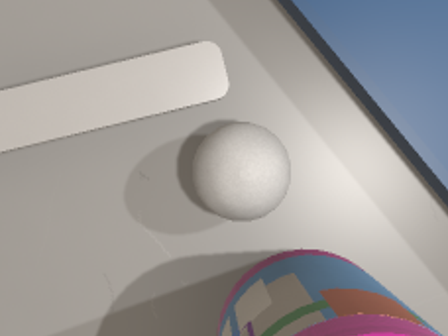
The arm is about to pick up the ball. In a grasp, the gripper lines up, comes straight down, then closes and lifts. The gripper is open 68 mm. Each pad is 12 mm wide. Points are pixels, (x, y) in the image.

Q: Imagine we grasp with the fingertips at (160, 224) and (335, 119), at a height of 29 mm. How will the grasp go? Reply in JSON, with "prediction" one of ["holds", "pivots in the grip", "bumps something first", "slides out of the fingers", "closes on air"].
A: {"prediction": "slides out of the fingers"}
